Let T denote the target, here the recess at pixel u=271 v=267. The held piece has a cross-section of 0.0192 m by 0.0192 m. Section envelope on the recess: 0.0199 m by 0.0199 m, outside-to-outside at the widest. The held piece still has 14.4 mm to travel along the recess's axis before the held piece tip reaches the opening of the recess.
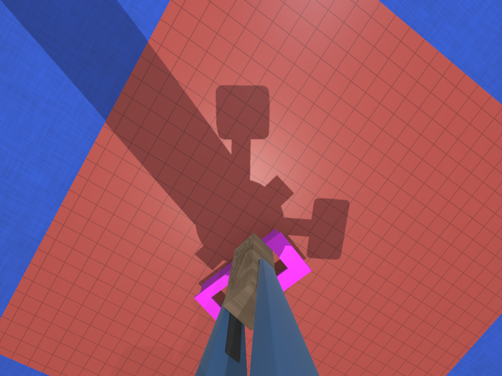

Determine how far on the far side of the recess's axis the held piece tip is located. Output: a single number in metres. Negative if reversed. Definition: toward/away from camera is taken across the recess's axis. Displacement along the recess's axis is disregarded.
-0.025
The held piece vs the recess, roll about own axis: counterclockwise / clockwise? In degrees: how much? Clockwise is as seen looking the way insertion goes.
6 degrees counterclockwise
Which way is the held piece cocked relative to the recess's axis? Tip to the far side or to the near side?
Near side
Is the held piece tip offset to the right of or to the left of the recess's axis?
Left
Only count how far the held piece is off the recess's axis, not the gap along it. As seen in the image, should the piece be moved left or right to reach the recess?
Right
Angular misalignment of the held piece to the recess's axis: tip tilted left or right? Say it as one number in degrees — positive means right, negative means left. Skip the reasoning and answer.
5
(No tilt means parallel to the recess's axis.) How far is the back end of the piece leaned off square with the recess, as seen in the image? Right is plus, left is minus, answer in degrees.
-5°
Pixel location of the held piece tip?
(253, 249)
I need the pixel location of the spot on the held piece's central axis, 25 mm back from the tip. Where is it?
(252, 271)
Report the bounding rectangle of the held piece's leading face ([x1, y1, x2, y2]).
[234, 232, 272, 266]
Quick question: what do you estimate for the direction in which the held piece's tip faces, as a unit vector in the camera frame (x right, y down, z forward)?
[0.03, -0.22, 0.98]
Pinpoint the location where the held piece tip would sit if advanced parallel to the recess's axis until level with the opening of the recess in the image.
(252, 241)
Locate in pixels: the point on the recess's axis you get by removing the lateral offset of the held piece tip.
(273, 277)
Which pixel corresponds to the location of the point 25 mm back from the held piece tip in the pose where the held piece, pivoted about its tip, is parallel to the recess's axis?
(255, 269)
